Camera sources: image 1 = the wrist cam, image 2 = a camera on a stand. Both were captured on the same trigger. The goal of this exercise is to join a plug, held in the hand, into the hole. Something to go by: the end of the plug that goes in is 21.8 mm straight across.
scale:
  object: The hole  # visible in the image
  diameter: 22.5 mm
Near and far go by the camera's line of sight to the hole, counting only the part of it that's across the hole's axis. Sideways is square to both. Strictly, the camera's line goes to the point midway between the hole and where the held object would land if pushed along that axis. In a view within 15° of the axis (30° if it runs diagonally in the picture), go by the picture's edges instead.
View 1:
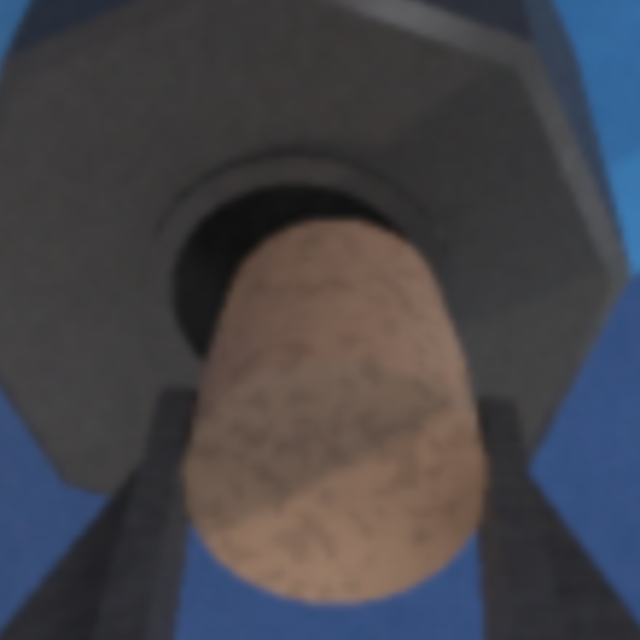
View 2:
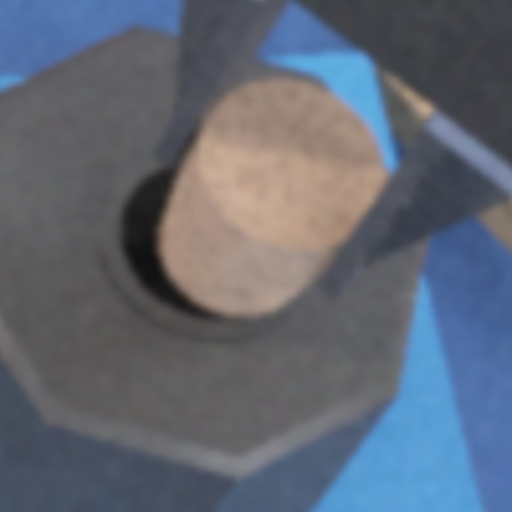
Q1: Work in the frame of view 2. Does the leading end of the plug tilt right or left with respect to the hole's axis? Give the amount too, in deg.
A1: left, 1°
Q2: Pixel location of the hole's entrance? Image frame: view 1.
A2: (297, 295)
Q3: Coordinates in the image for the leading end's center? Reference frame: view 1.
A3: (334, 313)
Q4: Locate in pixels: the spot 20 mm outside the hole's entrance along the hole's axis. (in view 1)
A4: (288, 426)
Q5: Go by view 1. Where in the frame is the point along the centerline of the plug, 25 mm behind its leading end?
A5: (335, 484)
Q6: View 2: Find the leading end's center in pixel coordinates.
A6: (233, 249)
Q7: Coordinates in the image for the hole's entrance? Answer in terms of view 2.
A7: (207, 240)
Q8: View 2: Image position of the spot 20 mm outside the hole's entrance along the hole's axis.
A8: (249, 171)
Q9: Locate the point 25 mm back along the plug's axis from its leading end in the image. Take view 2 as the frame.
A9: (291, 164)
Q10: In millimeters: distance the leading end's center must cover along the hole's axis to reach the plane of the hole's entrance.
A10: 2.5 mm
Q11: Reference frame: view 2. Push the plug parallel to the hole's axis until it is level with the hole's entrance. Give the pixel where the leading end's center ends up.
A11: (228, 257)
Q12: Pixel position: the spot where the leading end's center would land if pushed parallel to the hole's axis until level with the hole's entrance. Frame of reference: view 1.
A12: (335, 298)
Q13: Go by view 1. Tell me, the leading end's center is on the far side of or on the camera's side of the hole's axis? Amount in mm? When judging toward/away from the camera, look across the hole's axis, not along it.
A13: 0.0 mm
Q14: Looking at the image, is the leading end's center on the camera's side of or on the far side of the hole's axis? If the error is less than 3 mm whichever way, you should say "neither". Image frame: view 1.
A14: neither
